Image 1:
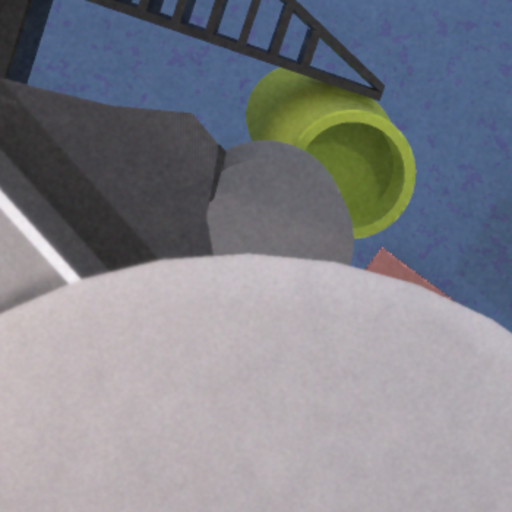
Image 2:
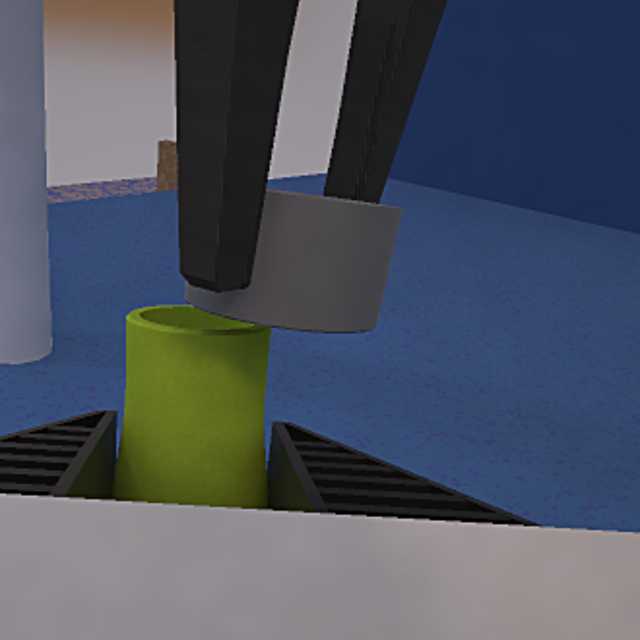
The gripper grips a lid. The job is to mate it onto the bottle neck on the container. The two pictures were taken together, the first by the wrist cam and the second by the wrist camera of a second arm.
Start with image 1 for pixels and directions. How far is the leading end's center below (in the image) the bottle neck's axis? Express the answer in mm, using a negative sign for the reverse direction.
6.5
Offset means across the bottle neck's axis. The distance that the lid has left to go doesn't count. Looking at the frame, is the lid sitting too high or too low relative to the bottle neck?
Too low
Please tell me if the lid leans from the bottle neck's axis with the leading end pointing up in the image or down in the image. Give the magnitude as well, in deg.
4° up
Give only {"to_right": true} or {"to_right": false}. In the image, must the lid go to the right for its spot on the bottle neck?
{"to_right": true}
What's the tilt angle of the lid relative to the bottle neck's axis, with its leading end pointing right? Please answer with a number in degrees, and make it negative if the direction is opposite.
1
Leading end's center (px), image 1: (264, 218)
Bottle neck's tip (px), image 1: (351, 175)
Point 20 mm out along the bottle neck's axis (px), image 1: (370, 195)
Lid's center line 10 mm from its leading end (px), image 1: (266, 234)
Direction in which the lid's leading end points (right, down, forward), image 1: [-0.09, -0.22, 0.97]
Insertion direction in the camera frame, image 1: [-0.12, -0.16, 0.98]
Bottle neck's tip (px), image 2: (199, 317)
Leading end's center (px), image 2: (280, 311)
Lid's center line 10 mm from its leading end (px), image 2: (292, 235)
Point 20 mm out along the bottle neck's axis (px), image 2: (206, 177)
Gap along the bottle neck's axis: 3.7 mm
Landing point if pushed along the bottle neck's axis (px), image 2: (277, 337)
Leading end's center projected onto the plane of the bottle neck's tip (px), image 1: (262, 214)
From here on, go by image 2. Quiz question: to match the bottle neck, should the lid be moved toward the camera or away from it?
Away from it
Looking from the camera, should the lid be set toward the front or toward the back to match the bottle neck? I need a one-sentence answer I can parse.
It should be set toward the back.
